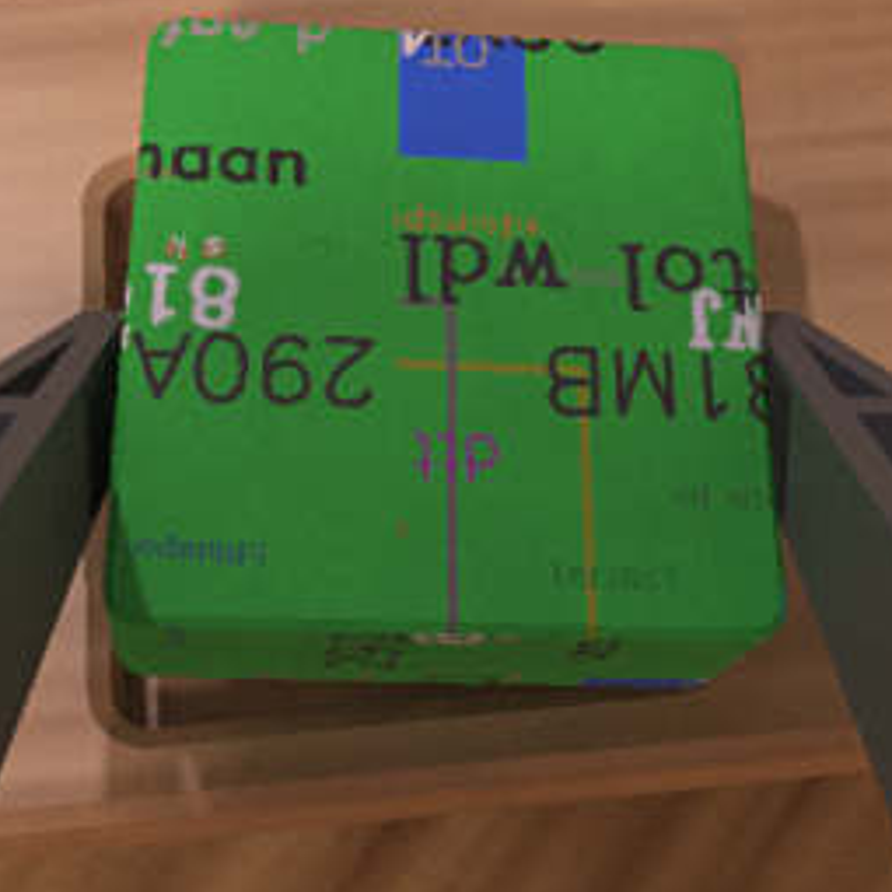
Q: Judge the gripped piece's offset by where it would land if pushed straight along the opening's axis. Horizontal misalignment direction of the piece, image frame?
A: right
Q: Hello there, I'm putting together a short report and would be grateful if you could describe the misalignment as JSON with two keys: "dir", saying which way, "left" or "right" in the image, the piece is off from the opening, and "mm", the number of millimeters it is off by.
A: {"dir": "right", "mm": 3.5}
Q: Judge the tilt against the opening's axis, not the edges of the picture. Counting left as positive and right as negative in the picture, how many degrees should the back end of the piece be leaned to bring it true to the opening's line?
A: 7°
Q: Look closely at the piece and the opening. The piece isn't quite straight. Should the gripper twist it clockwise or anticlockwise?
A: anticlockwise
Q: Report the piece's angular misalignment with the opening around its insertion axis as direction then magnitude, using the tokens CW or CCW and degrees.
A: CW 5
